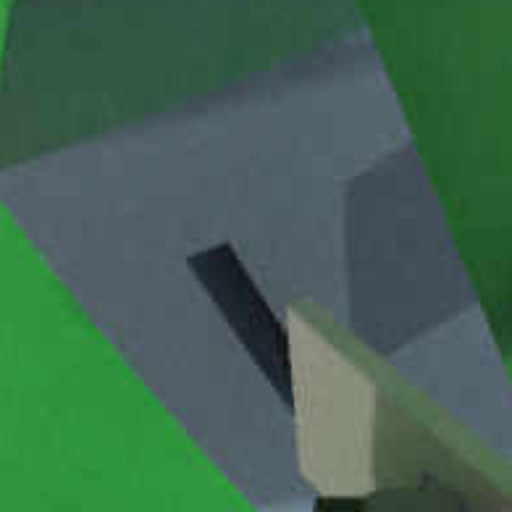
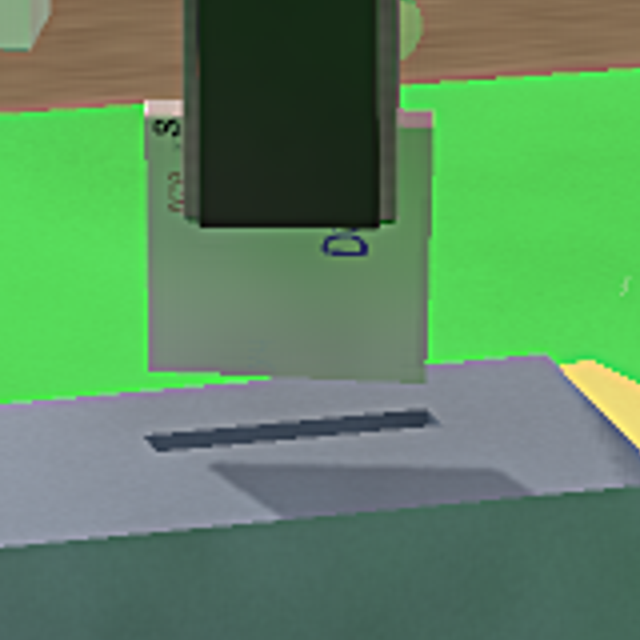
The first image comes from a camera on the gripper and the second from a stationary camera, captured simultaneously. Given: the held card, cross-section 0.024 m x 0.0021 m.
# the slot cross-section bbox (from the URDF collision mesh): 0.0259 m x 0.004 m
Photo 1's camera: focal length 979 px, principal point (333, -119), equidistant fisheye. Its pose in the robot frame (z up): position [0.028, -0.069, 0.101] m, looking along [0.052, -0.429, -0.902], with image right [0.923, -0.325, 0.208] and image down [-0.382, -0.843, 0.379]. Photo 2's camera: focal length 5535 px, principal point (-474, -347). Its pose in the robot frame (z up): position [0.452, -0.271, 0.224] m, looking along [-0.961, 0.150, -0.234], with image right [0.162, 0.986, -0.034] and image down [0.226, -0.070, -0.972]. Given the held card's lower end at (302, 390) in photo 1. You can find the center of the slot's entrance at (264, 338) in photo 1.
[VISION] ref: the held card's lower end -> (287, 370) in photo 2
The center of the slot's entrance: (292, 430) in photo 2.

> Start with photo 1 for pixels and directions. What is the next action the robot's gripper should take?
Swing the held card's back end 27 degrees left, pivoting on its leading end. Twist it 19 degrees counterclockwise, as seen from its back end. Shift the held card 2 mm left. Then guide it straight in.
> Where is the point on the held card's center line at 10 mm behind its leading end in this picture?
(378, 461)
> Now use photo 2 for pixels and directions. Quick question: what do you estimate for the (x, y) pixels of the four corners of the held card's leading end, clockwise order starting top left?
(149, 355), (426, 367), (426, 385), (148, 373)
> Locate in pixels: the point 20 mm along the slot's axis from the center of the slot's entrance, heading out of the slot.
(292, 214)
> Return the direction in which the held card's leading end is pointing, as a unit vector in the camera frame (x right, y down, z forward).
[0.08, 0.76, 0.65]
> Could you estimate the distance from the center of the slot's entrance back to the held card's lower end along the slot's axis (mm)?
6 mm
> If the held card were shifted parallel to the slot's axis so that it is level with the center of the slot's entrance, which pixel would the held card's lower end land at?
(287, 439)
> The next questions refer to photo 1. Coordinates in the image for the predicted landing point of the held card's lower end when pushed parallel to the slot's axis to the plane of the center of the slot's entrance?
(288, 337)
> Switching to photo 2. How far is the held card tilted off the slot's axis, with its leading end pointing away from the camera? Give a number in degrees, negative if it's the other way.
+27
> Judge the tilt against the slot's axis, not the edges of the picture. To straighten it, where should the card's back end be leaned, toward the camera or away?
It should be leaned away from the camera.
